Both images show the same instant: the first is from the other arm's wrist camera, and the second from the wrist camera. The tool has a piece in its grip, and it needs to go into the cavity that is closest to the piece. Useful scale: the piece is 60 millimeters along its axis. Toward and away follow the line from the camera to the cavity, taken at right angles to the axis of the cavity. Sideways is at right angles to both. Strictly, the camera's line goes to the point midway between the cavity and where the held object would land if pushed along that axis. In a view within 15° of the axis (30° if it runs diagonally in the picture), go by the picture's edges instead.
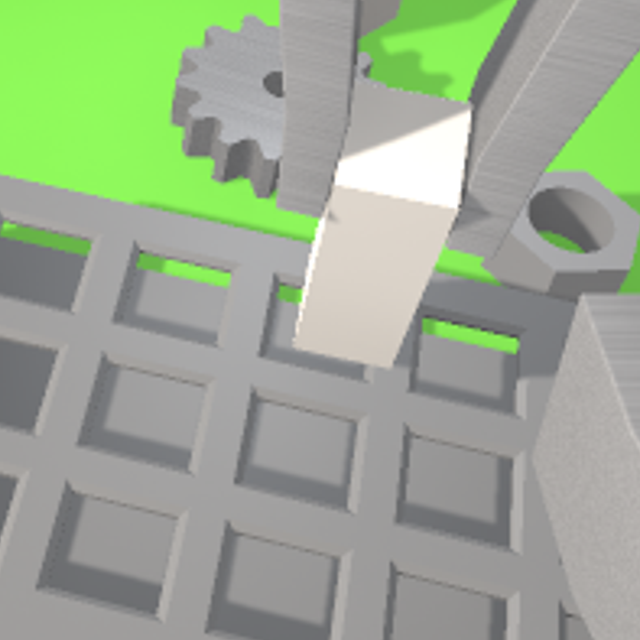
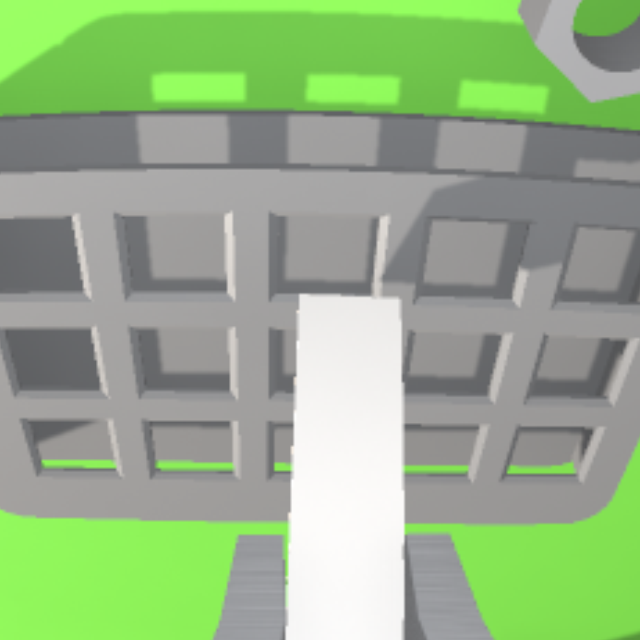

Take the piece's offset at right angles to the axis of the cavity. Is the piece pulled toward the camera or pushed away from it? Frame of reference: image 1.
pulled
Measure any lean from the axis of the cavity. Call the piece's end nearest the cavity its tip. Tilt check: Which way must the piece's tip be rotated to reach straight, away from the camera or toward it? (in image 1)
The tip must be rotated 16° toward the camera.
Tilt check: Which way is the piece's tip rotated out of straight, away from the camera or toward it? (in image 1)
The tip is rotated 16° away from the camera.
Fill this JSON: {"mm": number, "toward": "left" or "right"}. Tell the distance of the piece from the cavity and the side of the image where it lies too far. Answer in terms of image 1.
{"mm": 3.7, "toward": "right"}
